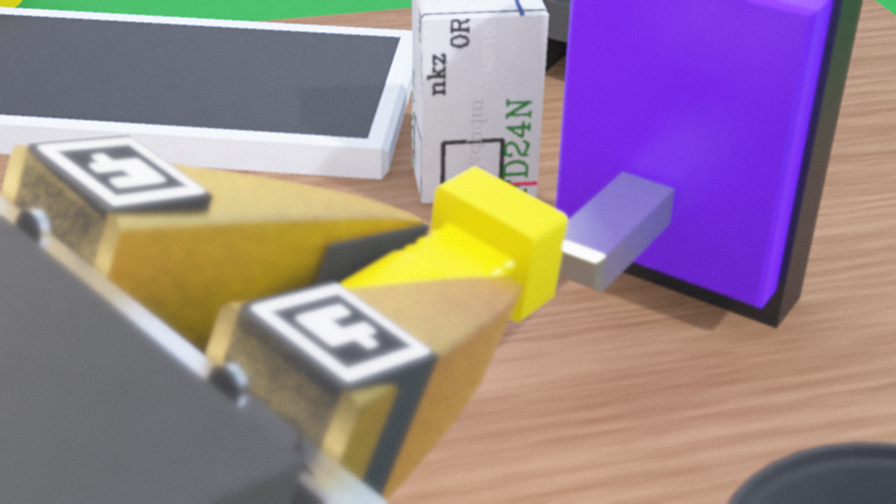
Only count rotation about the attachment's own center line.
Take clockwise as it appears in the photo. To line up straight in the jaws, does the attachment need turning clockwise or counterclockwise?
Clockwise
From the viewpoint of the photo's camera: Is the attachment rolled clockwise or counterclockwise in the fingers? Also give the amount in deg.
4 deg counterclockwise
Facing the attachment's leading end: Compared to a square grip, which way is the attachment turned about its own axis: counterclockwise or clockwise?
Clockwise
